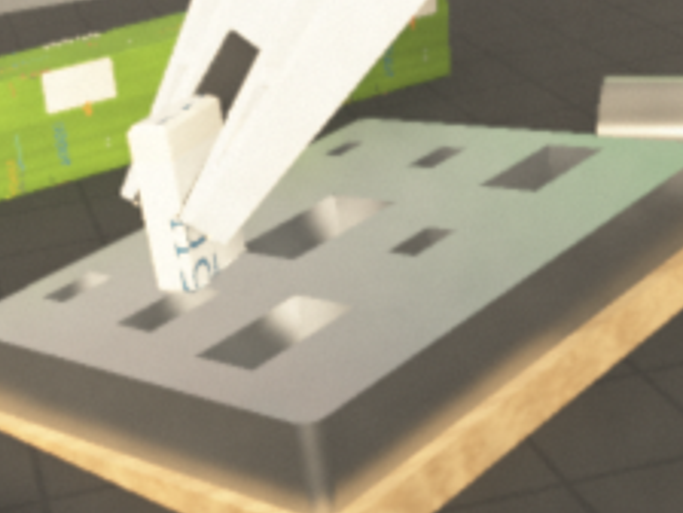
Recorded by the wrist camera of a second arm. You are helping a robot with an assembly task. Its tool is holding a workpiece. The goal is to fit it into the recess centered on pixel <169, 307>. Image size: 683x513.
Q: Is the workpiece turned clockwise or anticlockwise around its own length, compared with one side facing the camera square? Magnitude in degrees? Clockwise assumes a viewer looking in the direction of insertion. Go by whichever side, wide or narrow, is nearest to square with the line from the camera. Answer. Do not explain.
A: 33° clockwise

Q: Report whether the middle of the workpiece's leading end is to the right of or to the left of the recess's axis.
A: Right

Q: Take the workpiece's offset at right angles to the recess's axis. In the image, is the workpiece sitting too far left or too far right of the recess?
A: Right

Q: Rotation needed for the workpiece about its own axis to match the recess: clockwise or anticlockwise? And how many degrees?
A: 14° clockwise

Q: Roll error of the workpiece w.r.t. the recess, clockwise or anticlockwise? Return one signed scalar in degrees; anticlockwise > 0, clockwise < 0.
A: 14

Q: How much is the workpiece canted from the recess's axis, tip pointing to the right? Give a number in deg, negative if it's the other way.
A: 0

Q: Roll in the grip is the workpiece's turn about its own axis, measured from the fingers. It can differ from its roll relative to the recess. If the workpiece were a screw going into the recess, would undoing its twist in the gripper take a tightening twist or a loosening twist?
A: It would take a tightening twist of 30 degrees.

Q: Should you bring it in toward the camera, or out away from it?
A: Out away from it
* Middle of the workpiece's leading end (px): (204, 273)
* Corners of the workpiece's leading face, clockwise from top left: (168, 291), (212, 255), (238, 256), (195, 292)
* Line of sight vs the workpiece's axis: 69°
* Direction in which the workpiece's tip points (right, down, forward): [0.19, 0.91, 0.37]
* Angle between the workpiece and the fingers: 46°
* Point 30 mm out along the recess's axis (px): (138, 155)
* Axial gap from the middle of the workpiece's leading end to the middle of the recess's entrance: 16 mm
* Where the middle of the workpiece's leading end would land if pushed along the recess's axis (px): (220, 359)
